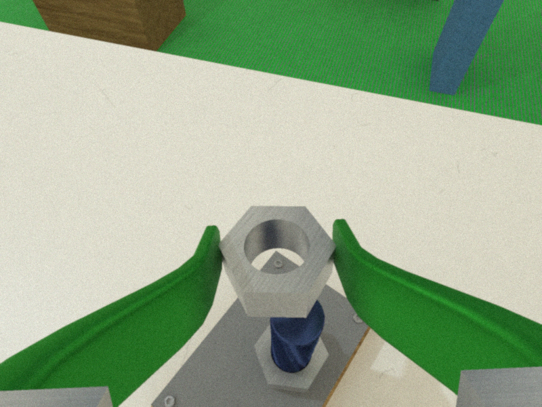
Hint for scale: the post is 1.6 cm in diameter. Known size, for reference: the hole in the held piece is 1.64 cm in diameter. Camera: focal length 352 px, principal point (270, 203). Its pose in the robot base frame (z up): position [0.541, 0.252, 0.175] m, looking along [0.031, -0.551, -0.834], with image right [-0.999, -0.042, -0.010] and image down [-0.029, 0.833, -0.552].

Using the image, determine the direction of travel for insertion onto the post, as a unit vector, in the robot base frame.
[0.00, 0.00, -1.00]

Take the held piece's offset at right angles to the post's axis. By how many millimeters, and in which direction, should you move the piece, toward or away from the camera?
8.7 mm toward the camera

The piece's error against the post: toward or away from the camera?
Away

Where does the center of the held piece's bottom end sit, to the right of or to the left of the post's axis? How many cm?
left, 0.65 cm

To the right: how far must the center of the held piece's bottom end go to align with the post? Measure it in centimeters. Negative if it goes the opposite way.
0.65

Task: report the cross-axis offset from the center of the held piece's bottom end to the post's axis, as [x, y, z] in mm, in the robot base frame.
[-5.9, 9.2, 0.0]

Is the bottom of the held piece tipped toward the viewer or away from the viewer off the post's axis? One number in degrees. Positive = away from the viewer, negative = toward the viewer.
-7

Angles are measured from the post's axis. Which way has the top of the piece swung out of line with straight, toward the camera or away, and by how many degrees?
Away from the camera, 7°

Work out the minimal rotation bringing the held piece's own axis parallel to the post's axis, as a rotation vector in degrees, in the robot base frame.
[-8, -2, 0]

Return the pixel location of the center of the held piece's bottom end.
(278, 273)

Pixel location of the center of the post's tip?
(297, 316)

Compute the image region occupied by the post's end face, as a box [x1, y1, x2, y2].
[272, 291, 323, 342]

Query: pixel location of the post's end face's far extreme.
(299, 291)

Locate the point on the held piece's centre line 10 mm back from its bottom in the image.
(277, 253)

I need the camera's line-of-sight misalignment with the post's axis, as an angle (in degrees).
16 degrees

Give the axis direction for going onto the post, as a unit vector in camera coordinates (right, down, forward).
[0.01, 0.55, 0.83]

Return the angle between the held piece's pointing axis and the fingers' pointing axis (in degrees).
59 degrees

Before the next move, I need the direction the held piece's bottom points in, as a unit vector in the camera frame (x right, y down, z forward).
[0.04, 0.66, 0.75]

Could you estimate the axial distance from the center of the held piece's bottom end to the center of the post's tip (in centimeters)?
0.85 cm

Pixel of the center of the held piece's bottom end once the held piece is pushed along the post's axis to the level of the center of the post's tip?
(277, 284)

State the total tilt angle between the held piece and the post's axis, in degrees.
8 degrees
